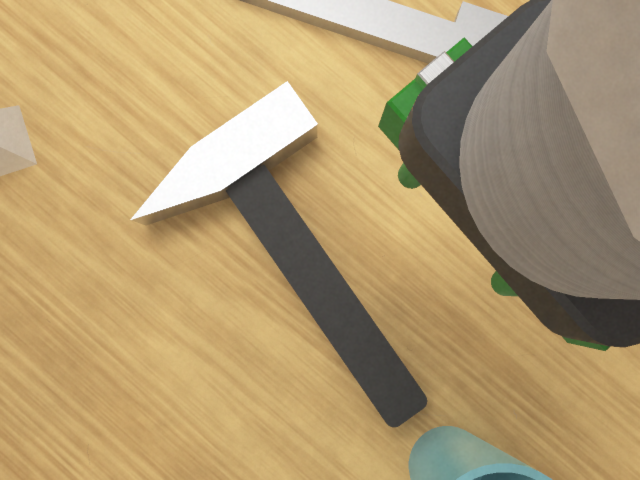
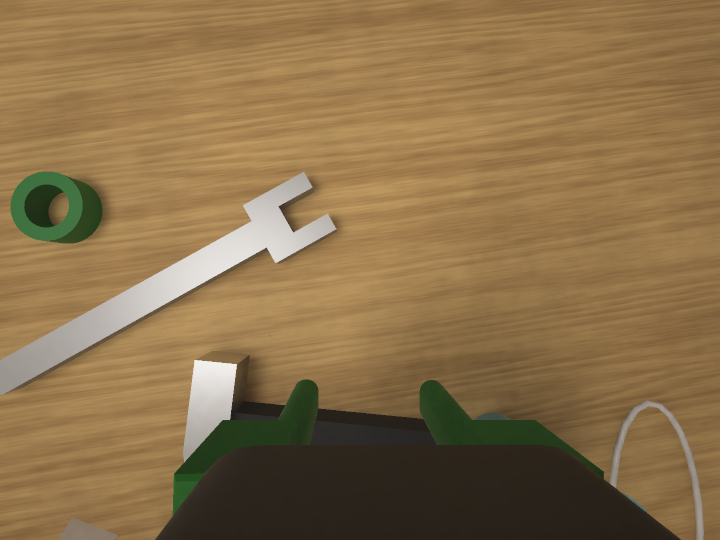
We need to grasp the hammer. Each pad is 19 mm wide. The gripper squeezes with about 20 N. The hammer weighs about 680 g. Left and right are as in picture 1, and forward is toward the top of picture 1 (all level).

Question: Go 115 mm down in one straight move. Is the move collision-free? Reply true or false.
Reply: false
